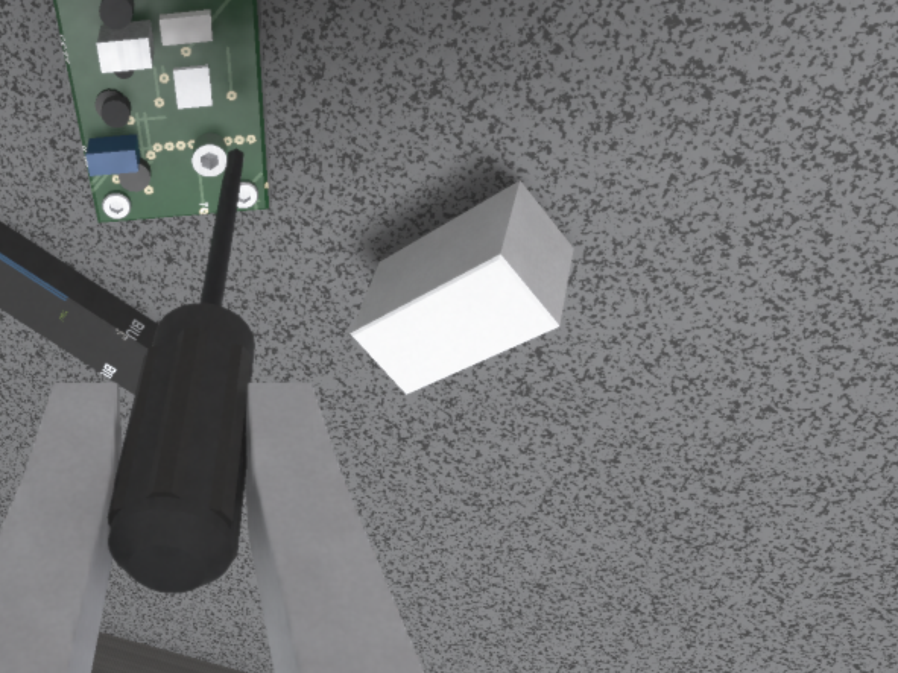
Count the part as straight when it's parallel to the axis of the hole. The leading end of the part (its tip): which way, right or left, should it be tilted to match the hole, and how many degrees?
Left, 5°
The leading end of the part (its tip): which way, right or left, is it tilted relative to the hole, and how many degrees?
Right, 5°
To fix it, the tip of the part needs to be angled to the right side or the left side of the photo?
It needs to be angled to the left side.
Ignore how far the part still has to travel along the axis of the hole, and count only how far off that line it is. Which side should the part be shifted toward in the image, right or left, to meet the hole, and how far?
Left, 5 mm
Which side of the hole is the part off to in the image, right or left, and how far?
Right, 5 mm
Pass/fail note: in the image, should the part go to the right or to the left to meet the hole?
To the left
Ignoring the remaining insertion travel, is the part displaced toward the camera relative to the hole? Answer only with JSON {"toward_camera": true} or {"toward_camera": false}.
{"toward_camera": true}
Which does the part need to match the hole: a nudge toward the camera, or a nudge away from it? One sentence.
It needs a nudge away from the camera.
